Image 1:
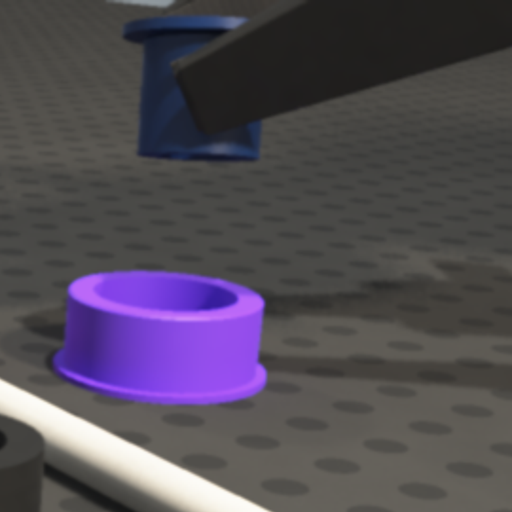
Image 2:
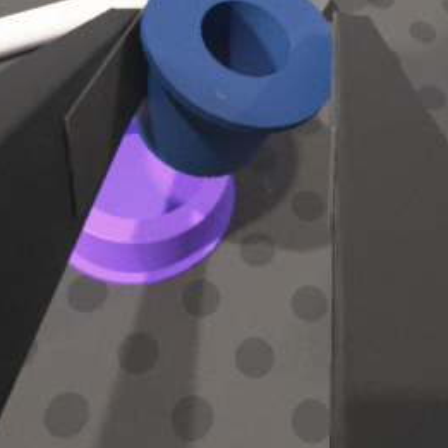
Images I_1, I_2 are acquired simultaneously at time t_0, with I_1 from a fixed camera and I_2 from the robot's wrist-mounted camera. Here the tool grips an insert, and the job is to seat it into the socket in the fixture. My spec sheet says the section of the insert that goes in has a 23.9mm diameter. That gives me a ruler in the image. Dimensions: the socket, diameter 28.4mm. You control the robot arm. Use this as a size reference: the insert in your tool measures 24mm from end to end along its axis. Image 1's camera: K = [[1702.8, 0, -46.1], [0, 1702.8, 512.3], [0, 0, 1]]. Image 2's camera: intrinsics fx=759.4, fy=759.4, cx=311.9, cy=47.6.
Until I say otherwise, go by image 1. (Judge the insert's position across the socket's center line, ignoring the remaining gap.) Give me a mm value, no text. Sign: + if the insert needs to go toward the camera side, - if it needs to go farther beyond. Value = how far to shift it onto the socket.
12
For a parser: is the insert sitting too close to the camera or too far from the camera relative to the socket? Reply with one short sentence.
It is too far from the camera.
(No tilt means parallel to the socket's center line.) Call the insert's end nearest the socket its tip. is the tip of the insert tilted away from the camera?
no
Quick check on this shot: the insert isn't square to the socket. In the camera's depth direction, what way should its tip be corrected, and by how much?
Away from the camera, 12.9°
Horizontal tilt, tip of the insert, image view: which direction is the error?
Right
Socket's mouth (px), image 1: x=165, y=293
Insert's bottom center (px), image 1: x=197, y=157
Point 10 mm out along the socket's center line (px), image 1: x=170, y=242
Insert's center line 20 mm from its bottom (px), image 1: x=204, y=52
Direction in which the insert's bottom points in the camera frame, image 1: [-0.04, 0.99, 0.14]
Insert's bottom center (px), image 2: x=200, y=117
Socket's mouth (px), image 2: x=140, y=156
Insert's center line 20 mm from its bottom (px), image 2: x=237, y=53
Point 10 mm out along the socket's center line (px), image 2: x=141, y=130
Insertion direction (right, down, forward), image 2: [-0.18, 0.62, 0.76]
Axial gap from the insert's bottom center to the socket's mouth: 25 mm
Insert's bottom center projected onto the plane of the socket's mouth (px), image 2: x=191, y=185
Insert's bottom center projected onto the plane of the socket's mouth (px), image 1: x=186, y=281
